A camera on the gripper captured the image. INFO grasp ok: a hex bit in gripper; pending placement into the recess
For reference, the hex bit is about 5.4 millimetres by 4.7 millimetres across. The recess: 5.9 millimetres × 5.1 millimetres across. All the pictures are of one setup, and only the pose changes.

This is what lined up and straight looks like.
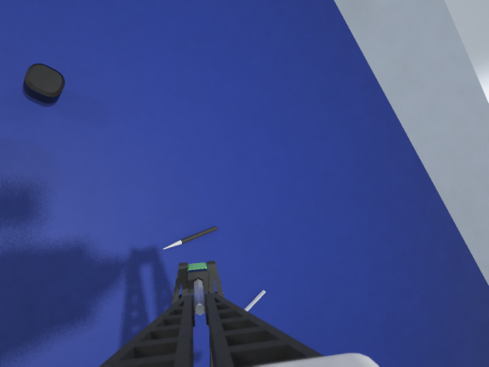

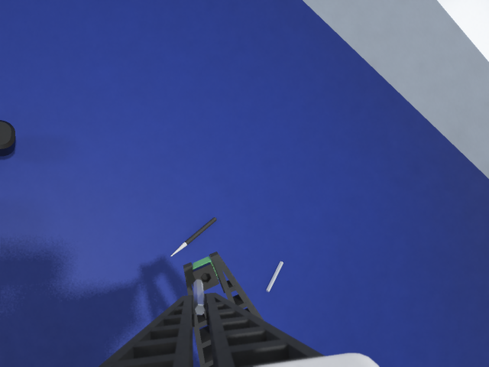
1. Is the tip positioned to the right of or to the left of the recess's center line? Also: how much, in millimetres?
Left, 4.7 mm
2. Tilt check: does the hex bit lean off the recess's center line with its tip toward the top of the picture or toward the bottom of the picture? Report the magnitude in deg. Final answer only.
0 deg
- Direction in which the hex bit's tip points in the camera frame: [-0.15, 0.02, 0.99]
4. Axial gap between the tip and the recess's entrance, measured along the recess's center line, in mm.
Hard to tell from nearly end-on: probably 0 to 8 mm. A side view would settle it.

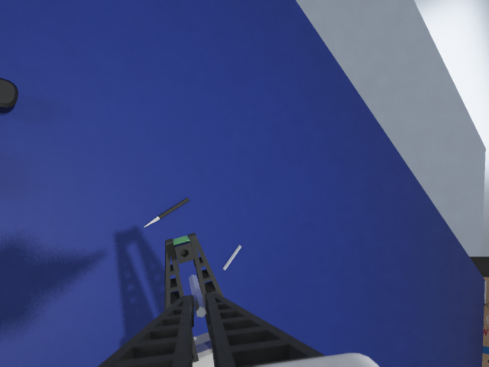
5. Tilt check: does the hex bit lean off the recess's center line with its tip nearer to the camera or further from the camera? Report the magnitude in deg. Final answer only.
Further, 1 deg
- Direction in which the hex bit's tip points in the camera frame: [-0.23, -0.07, 0.97]
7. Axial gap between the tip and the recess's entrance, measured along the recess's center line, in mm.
Hard to tell at this size: probably 34 to 60 mm. A closer look would help.

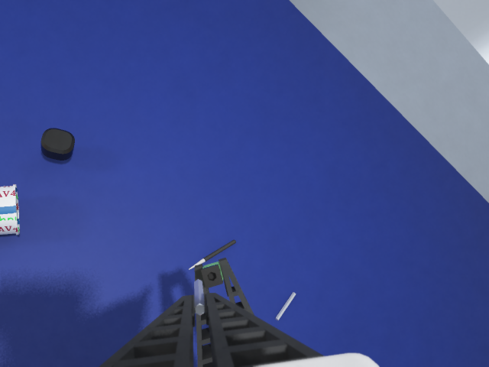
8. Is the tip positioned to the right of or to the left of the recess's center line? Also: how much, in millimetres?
Left, 7.2 mm
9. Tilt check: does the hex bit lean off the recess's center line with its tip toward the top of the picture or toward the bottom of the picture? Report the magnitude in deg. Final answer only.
Up, 6 deg
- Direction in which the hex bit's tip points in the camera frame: [-0.15, 0.02, 0.99]
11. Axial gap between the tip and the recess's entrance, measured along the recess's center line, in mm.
Hard to tell from nearly end-on: probably 12 to 36 mm. A side view would settle it.

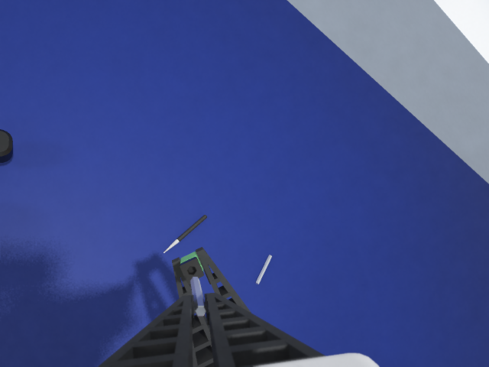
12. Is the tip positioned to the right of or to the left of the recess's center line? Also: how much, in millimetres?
Right, 1.5 mm
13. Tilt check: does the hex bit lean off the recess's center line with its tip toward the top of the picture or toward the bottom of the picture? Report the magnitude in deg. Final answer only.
Up, 2 deg
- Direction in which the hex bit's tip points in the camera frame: [-0.20, -0.03, 0.98]
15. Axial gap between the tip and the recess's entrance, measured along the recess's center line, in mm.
Hard to tell from nearly end-on: probably 9 to 33 mm. A side view would settle it.

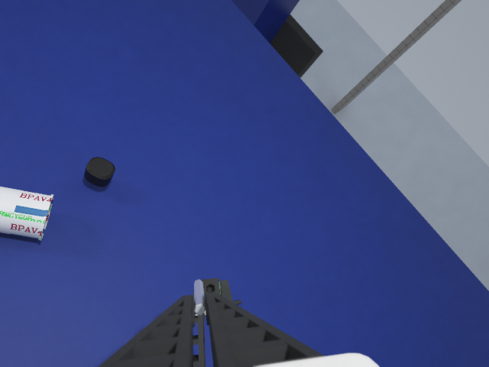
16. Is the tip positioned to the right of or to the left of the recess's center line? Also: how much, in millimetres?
Left, 5.5 mm
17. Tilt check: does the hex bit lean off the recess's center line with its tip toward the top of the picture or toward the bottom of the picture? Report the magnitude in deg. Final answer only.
Up, 22 deg
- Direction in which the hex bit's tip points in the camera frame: [-0.15, 0.02, 0.99]
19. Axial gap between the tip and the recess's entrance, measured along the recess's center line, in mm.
Hard to tell from nearly end-on: probably 14 to 39 mm. A side view would settle it.

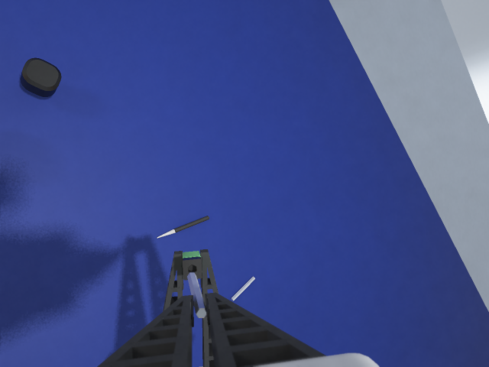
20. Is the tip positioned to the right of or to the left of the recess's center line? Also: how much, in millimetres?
Left, 0.9 mm
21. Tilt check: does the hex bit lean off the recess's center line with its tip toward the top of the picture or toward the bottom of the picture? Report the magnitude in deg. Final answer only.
Up, 6 deg
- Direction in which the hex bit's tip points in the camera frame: [-0.25, -0.11, 0.96]
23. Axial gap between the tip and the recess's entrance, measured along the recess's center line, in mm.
Hard to tell from nearly end-on: probably 6 to 30 mm. A side view would settle it.

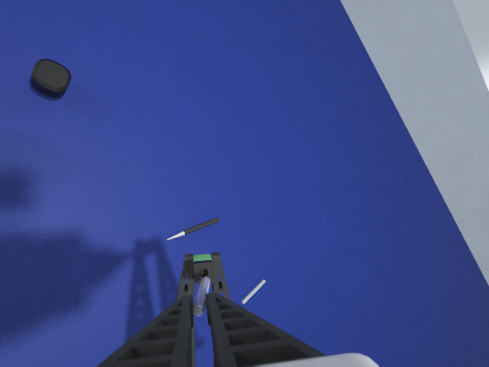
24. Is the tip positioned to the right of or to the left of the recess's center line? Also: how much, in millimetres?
Right, 0.9 mm
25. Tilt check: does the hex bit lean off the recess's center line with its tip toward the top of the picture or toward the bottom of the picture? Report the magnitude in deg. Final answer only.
Up, 1 deg
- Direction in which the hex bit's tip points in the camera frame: [-0.04, -0.02, 1.00]
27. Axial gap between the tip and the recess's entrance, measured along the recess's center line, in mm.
Hard to tell from nearly end-on: probably 0 to 22 mm. A side view would settle it.
